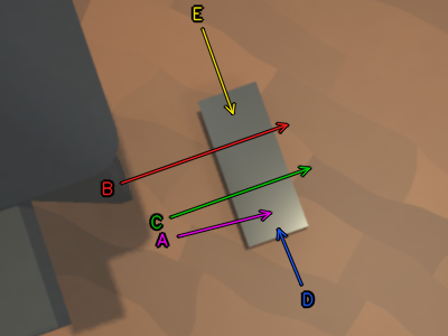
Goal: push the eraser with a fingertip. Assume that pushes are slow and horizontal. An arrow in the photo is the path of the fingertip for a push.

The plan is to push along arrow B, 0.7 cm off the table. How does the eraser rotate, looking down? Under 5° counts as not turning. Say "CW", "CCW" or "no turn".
CW
